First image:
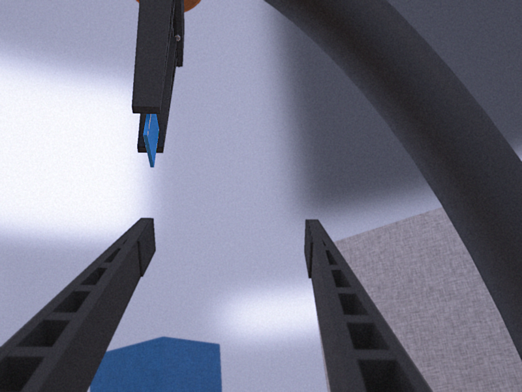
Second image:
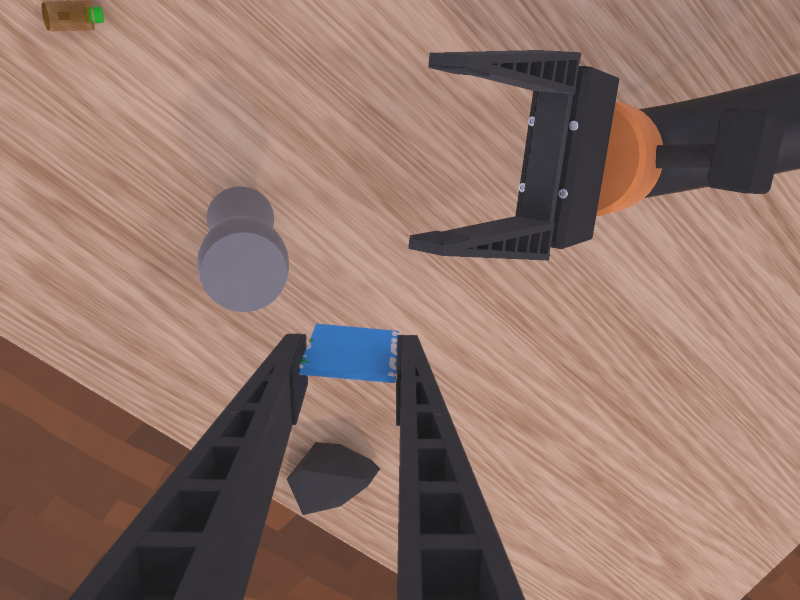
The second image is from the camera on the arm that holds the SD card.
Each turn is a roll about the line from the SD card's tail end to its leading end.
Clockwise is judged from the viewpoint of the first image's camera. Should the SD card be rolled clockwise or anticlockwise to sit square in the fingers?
Clockwise
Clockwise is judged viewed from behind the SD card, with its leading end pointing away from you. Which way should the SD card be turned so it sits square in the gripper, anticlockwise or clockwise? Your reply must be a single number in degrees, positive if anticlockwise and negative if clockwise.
5
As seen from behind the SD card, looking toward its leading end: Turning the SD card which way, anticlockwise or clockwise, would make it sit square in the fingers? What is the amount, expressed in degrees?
Anticlockwise, 5 deg
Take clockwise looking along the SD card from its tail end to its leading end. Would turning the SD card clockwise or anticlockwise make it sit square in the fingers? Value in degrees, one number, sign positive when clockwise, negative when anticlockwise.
-5
